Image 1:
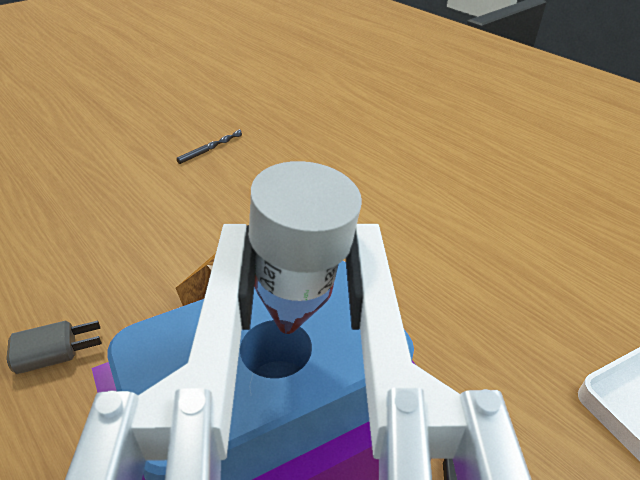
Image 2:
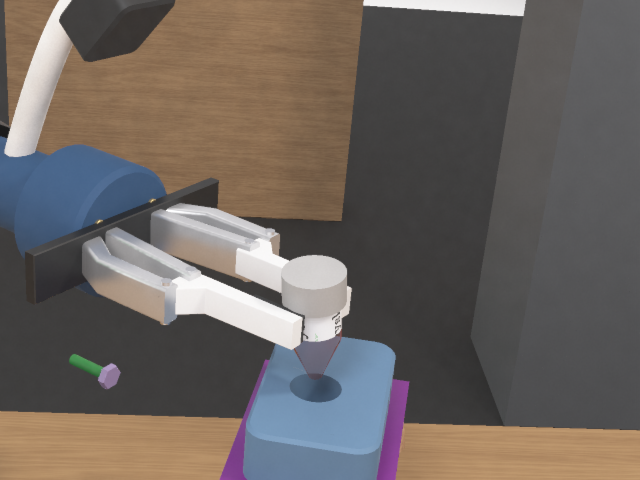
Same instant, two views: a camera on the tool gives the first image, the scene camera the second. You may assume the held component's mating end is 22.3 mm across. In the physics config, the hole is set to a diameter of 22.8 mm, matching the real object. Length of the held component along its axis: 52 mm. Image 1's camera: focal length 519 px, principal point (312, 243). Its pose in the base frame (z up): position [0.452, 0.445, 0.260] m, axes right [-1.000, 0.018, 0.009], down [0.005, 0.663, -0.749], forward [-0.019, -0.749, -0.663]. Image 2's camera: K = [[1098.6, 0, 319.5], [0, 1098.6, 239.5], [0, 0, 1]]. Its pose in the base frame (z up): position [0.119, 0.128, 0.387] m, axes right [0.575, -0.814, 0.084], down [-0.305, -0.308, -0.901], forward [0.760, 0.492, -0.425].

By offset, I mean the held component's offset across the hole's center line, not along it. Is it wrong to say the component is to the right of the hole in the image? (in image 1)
No
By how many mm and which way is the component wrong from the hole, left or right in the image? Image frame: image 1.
4 mm right
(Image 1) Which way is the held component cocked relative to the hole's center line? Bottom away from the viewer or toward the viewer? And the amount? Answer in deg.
Away, 2.3°
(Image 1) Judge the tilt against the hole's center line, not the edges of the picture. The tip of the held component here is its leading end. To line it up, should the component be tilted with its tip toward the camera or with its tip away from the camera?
Tilt it 2.3° with its tip toward the camera.
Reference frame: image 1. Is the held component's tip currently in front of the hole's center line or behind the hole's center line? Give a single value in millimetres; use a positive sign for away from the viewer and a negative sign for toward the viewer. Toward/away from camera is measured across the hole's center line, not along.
+1
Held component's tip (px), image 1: (287, 326)
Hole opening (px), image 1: (276, 347)
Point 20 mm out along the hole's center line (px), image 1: (273, 305)
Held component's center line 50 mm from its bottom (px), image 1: (305, 199)
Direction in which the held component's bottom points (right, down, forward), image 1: [-0.12, 0.72, 0.68]
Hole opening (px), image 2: (315, 387)
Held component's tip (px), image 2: (315, 375)
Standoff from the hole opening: 8 mm
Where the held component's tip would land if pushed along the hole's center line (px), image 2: (313, 392)
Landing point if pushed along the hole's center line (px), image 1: (287, 343)
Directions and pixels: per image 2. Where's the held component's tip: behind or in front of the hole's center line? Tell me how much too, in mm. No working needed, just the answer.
In front, 4 mm
